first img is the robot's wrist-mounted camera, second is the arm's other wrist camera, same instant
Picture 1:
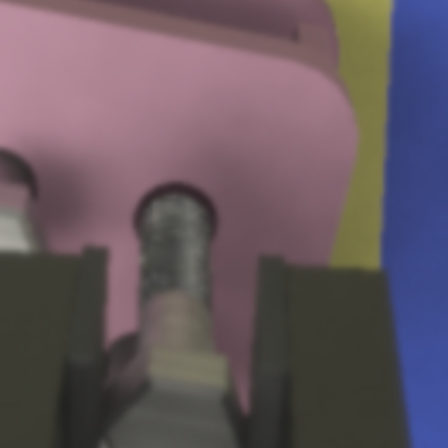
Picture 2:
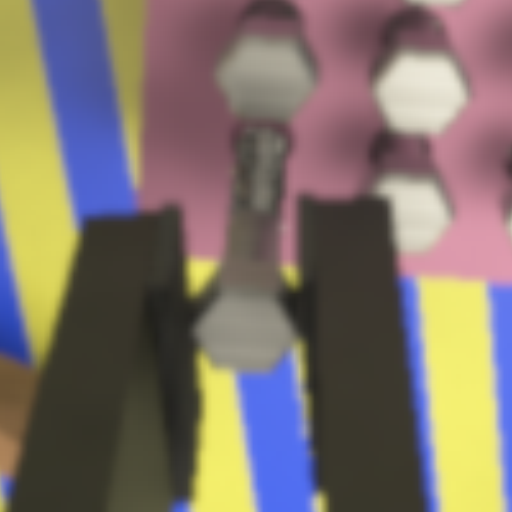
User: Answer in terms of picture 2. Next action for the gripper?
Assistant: It's lined up and straight, so slide it straight in.
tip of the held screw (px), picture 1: (175, 225)
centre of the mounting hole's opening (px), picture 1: (175, 221)
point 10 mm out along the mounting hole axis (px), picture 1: (174, 271)
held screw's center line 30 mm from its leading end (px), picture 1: (174, 395)
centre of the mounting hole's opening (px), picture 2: (262, 141)
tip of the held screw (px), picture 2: (262, 148)
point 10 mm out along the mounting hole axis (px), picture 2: (258, 183)
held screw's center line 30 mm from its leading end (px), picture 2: (249, 292)
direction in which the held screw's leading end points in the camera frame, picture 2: [-0.01, -0.40, 0.92]
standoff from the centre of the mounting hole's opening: 1 mm
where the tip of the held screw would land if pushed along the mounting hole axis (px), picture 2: (262, 143)
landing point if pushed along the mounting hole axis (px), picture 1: (175, 218)
